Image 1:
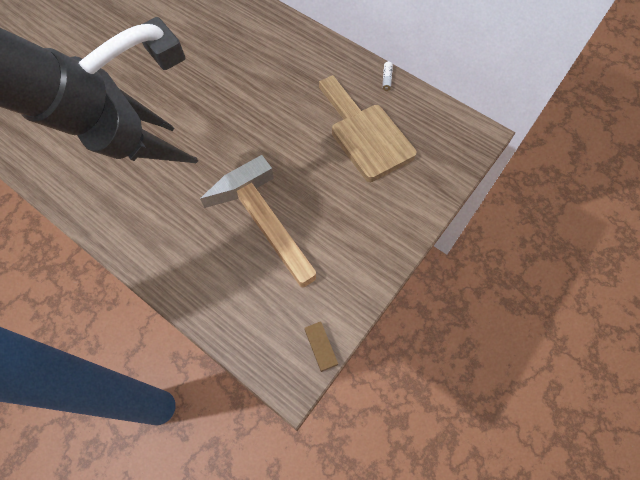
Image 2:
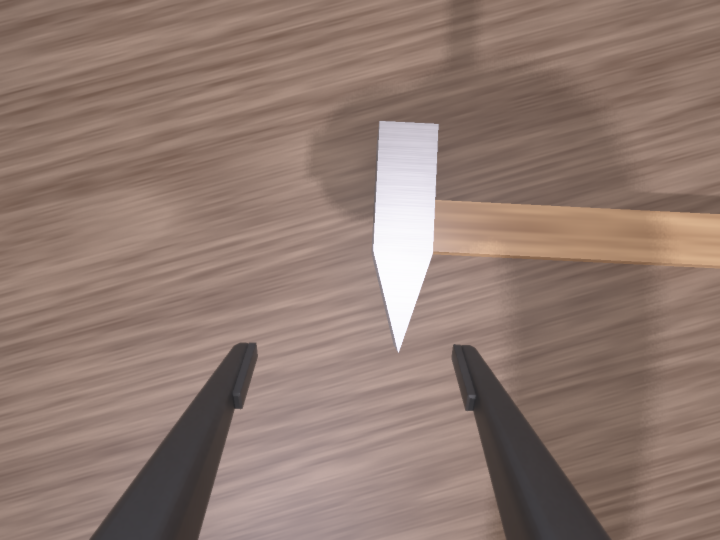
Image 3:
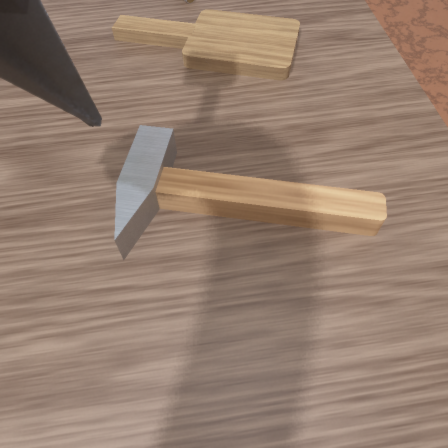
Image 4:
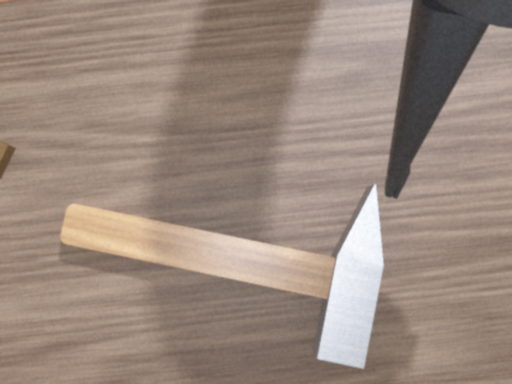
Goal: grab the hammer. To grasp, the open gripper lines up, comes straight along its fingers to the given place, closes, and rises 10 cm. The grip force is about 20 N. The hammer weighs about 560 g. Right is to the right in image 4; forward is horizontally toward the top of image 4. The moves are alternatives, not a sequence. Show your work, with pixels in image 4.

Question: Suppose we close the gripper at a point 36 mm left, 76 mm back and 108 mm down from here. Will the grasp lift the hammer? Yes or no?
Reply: Open fingertips: (298, 329) and (383, 343)
Their height above the table: 9 mm
Way in: clear.
The fingers overlap it by 22 mm from their tips.
Width at the pads: 27 mm
Once gripped, the pads press on it head-on.
Weight: about 560 g
Center of mass: (336, 284)
The pads can hold that.
Answer: Yes

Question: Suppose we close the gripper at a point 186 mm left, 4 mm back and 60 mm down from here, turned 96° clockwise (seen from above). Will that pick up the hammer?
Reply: Open fingertips: (63, 265) and (91, 171)
Their height above the table: 57 mm
Way in: clear.
Between the pads: nothing. They close 41 mm short of it.
Answer: No.

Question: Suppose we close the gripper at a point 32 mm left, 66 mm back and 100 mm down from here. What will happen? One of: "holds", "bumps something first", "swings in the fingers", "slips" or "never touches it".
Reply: Open fingertips: (306, 315) and (393, 330)
Their height above the table: 17 mm
Way in: clear.
The fingers overlap it by 13 mm from their tips.
Width at the pads: 27 mm
Once gripped, the pads press on it head-on.
Weight: about 560 g
Center of mass: (336, 284)
The pads can hold that.
Answer: holds
